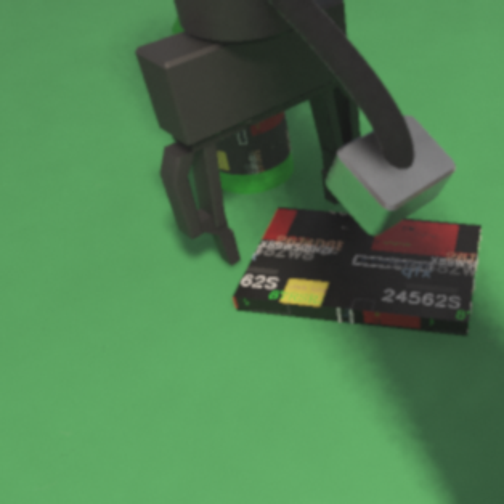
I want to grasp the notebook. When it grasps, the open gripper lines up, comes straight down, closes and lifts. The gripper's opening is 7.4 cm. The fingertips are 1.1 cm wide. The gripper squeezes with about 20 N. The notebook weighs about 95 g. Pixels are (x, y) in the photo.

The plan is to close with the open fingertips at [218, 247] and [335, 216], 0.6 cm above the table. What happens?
A finger hits the notebook on the way in.
